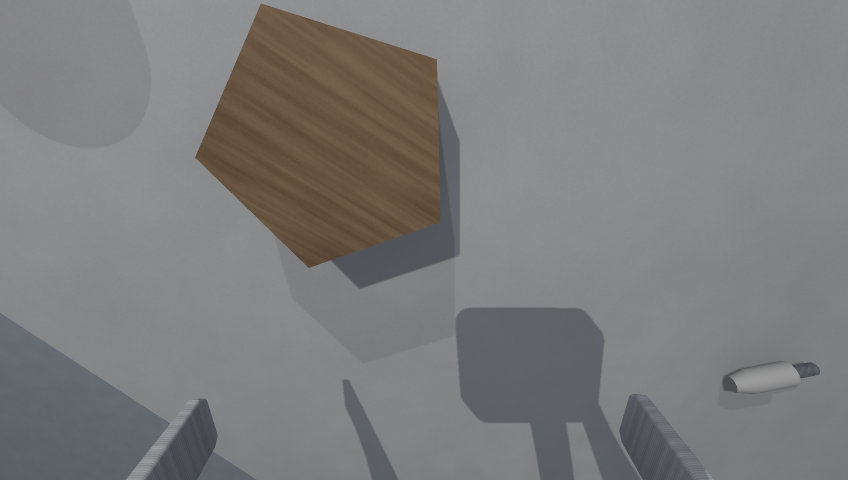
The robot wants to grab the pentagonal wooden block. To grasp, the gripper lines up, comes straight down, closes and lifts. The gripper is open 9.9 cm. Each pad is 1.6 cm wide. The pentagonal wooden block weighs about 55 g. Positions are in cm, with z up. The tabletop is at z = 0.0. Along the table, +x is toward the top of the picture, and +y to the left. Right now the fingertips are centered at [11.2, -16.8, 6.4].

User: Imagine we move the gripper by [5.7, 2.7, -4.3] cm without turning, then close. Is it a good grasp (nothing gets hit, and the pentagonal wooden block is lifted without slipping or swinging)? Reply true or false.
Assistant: true
